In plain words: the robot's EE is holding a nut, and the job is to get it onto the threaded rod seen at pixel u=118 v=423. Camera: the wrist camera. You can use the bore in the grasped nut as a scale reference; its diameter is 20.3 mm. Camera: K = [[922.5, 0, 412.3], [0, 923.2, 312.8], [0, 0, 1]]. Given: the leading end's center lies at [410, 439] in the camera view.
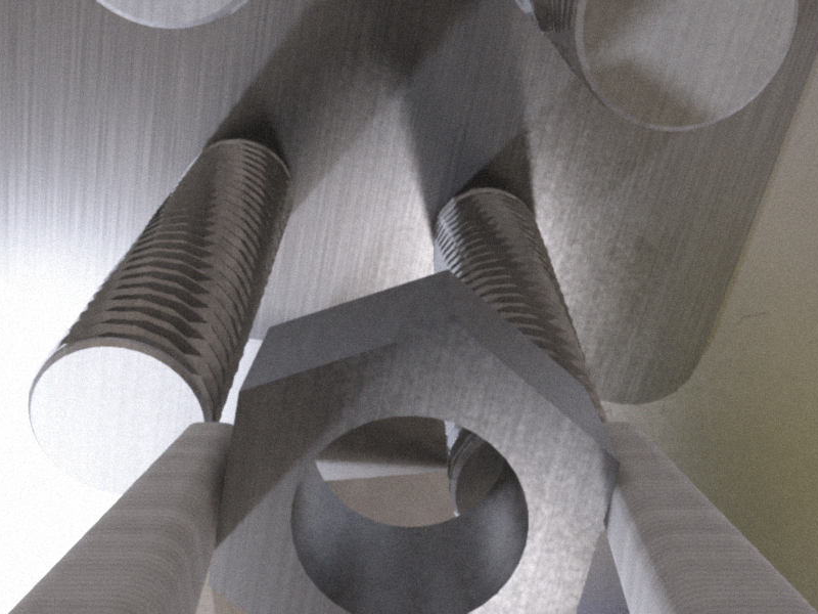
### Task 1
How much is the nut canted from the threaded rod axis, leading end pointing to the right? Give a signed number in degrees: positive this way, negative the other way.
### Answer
2
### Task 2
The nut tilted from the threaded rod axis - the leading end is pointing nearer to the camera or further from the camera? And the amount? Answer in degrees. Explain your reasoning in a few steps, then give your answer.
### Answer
If it were straight, the nut would be seen about 33° from end-on
It's seen about 25° from end-on
Its rear end leans 33 - 25 = 8° nearer to the camera, so its leading end points further from the camera
So: 8 degrees further
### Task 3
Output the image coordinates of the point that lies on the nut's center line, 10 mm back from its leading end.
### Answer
[410, 486]
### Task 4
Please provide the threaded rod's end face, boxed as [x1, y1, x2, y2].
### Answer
[31, 347, 204, 493]
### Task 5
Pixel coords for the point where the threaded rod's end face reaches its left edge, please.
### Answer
[31, 402]
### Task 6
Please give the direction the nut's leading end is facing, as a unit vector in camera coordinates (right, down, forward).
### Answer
[0.00, -0.30, 0.95]
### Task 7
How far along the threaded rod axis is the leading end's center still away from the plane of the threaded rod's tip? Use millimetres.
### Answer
2.6 mm
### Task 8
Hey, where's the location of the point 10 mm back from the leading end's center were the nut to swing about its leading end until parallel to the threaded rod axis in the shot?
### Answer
[410, 499]
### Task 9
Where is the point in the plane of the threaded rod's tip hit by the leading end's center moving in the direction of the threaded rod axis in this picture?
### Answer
[410, 425]
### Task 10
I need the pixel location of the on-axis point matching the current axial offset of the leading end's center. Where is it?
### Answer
[110, 437]
